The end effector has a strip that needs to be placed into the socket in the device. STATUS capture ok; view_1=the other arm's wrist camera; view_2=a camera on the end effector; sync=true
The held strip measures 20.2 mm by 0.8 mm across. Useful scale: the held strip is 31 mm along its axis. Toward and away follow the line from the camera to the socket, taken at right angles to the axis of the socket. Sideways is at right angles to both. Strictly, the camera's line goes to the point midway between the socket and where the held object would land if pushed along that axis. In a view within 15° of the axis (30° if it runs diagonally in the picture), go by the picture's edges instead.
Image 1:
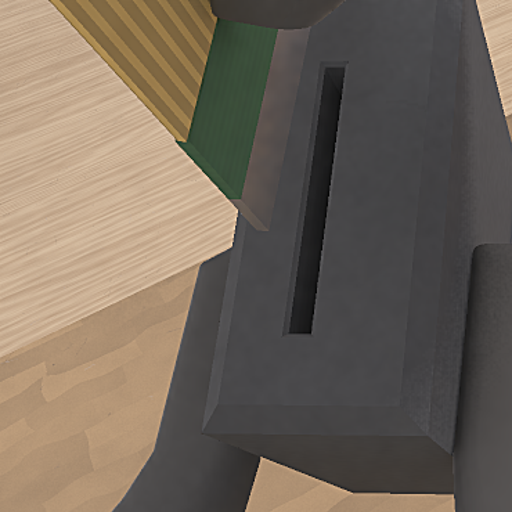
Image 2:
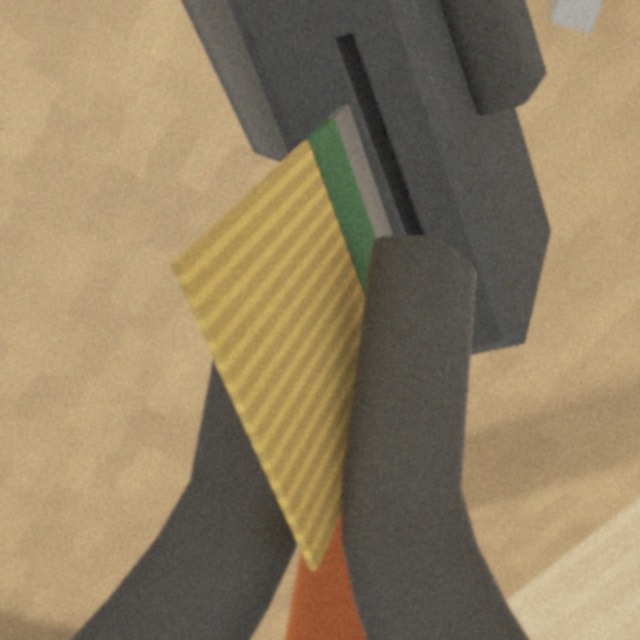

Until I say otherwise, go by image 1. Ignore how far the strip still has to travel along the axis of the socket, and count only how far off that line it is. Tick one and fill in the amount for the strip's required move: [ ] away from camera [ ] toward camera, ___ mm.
Toward camera, 3 mm
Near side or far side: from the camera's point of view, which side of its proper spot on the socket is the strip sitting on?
Far side
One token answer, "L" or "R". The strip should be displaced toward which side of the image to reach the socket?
L
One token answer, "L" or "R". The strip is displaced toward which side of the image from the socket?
R
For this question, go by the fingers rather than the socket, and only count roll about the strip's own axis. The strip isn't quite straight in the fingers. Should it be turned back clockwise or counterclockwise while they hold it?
It should be turned back clockwise, 11 degrees.
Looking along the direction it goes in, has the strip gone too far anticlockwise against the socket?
No
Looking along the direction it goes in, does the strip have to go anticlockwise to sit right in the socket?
Yes
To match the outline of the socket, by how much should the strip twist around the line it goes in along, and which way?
Anticlockwise, 2°.
